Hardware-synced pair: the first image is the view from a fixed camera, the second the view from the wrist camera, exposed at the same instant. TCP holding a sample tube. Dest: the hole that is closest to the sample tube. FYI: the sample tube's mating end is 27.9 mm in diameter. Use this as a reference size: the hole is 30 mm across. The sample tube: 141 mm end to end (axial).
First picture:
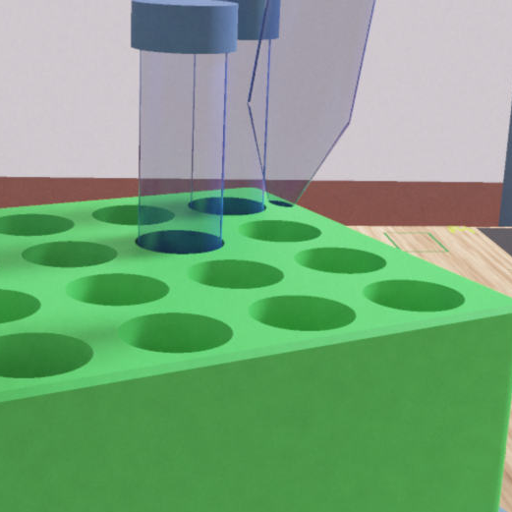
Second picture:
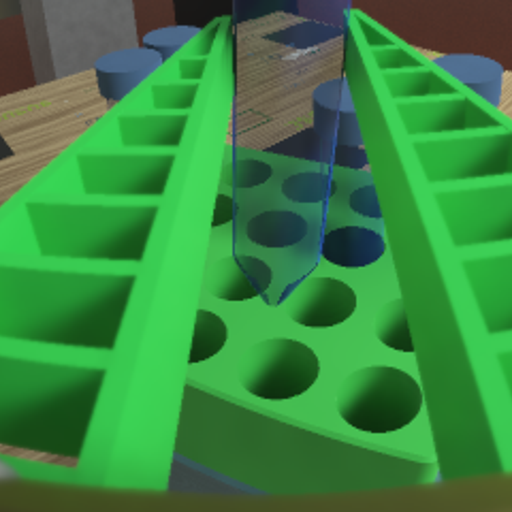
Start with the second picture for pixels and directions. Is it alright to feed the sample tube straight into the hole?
Not yet. Swing the sample tube's tail end 5° left and 7° away from the camera, pivoting on its tip. Shift the sample tube 8.2 mm toward the camera. Then slide it straight in.
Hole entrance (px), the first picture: (301, 312)
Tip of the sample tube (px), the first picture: (280, 203)
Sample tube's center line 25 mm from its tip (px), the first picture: (298, 113)
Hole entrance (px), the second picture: (278, 367)
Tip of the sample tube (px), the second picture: (273, 298)
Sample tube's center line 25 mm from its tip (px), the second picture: (276, 250)
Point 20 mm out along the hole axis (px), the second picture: (275, 333)
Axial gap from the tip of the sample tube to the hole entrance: 29.4 mm
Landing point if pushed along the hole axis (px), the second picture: (276, 351)
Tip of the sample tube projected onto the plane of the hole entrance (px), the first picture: (276, 306)
